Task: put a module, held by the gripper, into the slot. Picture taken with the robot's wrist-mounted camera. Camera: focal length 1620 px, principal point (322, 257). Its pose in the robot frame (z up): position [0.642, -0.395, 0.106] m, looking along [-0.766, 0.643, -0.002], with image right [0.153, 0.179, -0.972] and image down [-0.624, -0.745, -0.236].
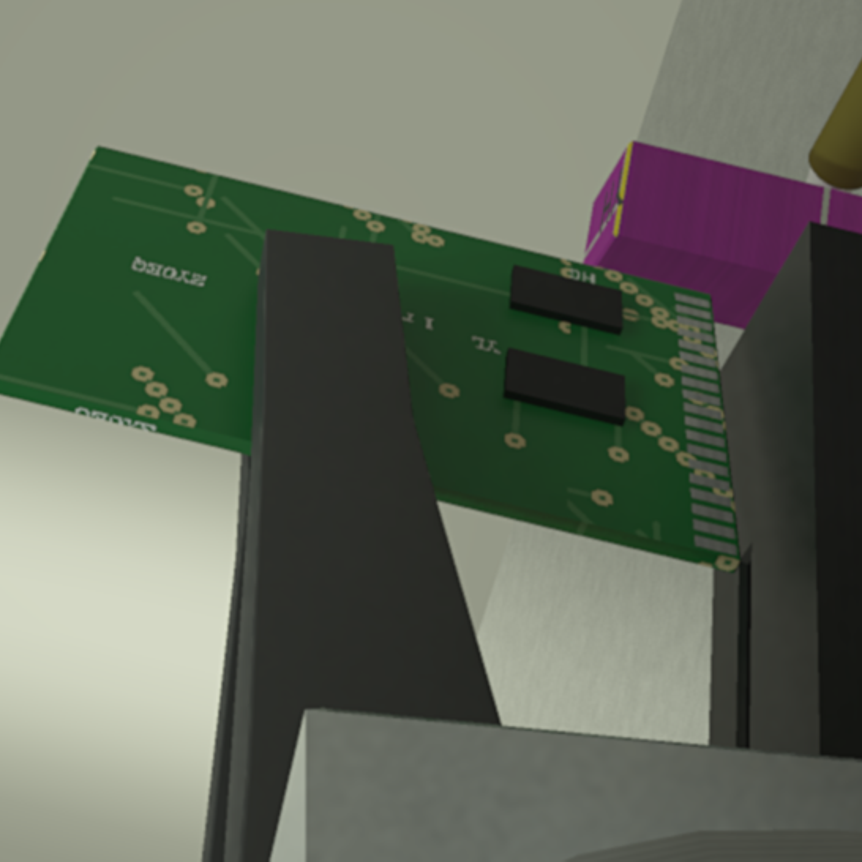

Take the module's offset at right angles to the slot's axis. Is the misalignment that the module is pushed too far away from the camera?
Yes
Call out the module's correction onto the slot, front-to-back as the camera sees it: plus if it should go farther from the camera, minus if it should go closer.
-18.8 mm
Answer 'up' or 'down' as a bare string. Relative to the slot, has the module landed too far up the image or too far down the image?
up
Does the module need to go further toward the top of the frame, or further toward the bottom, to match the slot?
Further toward the bottom
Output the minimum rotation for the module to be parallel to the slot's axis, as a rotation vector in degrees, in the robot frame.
[0, 0, 0]
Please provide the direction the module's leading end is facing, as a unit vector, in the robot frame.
[0.00, 0.00, -1.00]
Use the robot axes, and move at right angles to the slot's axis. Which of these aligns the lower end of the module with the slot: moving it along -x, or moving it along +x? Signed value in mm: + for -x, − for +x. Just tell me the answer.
-0.5
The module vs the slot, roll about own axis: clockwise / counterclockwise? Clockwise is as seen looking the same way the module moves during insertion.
counterclockwise
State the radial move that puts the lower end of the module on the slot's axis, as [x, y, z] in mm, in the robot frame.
[0.5, -34.4, 0.0]
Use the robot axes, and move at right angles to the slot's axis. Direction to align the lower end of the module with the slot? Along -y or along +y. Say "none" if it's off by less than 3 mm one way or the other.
-y
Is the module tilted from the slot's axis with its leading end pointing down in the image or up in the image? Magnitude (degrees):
0°
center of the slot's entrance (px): (742, 770)
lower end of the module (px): (722, 419)
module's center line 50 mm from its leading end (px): (205, 294)
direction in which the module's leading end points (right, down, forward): [0.97, 0.24, 0.00]
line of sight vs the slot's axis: 72°
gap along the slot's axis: 2.2 mm
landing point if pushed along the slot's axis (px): (745, 425)
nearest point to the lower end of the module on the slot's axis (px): (715, 763)
